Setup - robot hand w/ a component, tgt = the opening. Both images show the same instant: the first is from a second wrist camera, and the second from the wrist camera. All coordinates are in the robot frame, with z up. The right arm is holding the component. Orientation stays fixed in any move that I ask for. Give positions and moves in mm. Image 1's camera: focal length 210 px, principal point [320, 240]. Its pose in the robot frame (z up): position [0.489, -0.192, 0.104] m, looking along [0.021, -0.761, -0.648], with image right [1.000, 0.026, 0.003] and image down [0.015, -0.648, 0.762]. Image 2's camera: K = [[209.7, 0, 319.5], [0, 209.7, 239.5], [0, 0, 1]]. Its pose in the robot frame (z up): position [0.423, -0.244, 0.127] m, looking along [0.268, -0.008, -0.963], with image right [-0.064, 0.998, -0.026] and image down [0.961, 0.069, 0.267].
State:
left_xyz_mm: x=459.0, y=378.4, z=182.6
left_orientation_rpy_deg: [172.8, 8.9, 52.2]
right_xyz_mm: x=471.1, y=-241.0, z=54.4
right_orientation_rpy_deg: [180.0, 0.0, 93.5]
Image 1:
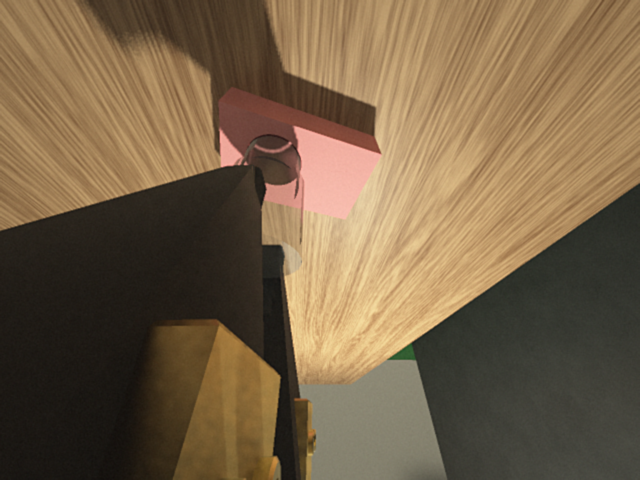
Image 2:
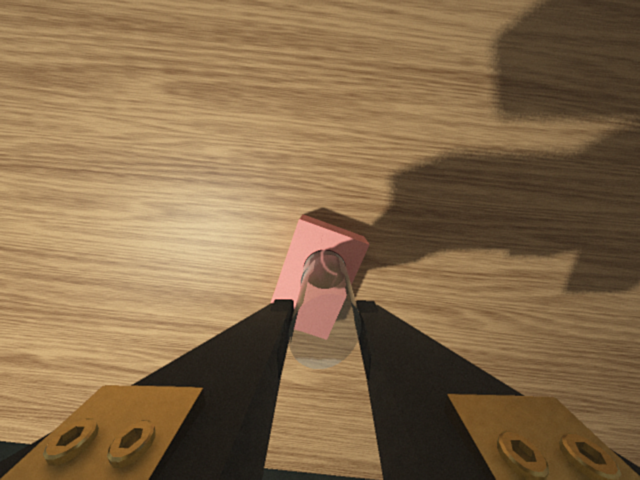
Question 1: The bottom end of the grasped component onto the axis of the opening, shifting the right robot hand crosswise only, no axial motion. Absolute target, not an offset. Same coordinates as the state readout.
x=471.1, y=-241.1, z=54.4
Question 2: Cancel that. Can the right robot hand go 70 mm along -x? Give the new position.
x=401.1, y=-241.0, z=54.4
